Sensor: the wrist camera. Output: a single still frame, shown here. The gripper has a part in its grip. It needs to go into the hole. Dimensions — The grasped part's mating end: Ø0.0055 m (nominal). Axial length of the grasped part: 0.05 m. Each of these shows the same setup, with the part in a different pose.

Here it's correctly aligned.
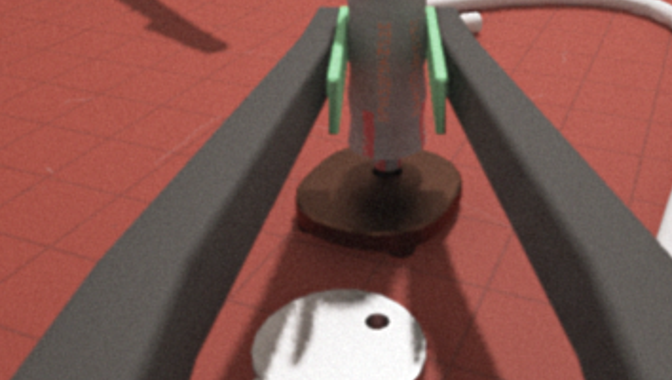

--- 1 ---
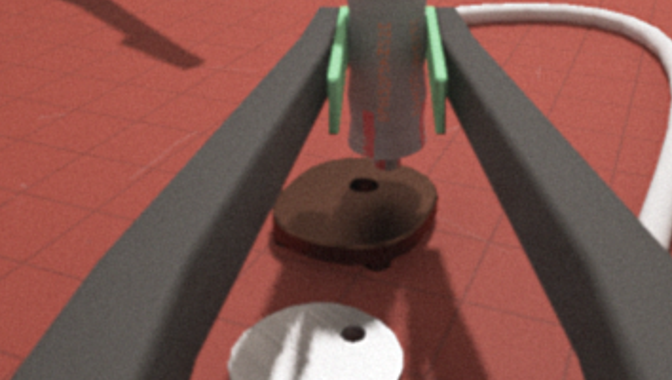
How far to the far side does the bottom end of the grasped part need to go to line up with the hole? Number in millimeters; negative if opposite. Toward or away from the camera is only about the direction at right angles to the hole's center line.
0.4
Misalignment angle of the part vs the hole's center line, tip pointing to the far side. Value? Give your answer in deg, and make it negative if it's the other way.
1
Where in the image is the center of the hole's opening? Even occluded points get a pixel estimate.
(363,184)
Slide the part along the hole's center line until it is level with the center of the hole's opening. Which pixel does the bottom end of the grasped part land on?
(386,186)

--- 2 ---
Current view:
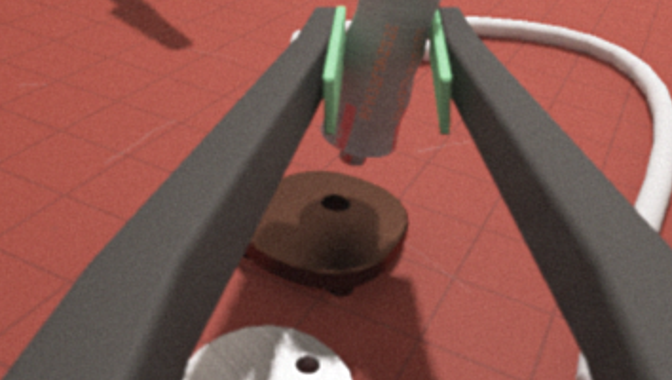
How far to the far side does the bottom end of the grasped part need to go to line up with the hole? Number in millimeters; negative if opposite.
-2.0
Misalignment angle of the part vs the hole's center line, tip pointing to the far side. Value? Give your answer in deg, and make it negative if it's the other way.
0
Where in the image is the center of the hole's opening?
(335,202)
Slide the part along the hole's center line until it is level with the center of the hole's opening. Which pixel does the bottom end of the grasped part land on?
(346,198)

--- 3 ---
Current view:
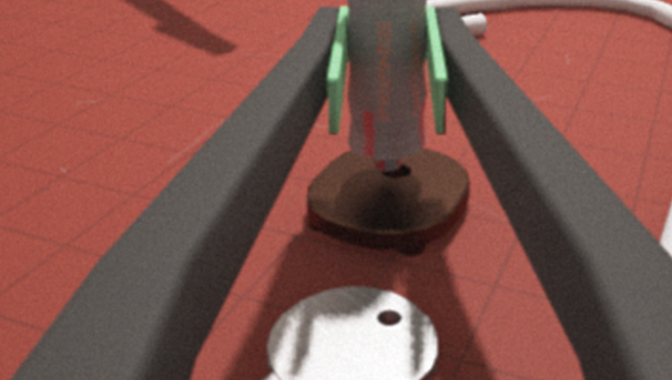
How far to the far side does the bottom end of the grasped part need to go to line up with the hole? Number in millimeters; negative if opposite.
2.6
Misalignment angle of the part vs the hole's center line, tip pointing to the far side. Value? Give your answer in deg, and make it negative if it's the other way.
0
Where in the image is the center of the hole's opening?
(396,170)
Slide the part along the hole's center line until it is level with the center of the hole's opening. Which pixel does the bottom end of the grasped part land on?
(387,177)

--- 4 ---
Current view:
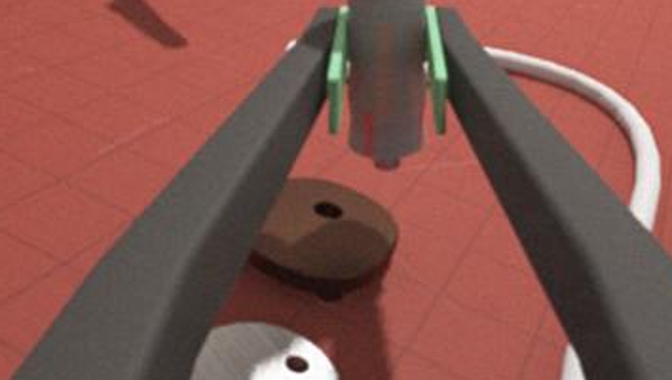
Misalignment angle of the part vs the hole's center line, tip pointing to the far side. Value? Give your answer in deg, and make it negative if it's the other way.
2
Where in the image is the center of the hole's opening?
(328,210)
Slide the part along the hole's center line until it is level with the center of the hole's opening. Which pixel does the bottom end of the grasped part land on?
(372,219)

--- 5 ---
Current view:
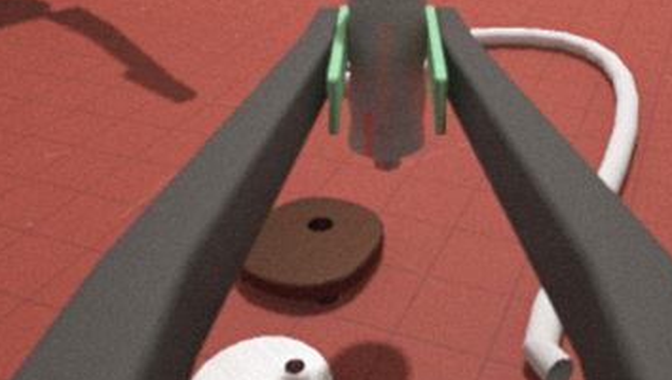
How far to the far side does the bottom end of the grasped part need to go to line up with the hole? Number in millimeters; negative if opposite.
20.0
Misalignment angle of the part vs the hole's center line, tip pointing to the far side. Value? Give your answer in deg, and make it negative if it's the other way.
-1
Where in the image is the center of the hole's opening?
(320,224)
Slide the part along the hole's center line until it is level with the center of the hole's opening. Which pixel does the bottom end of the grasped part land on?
(389,277)
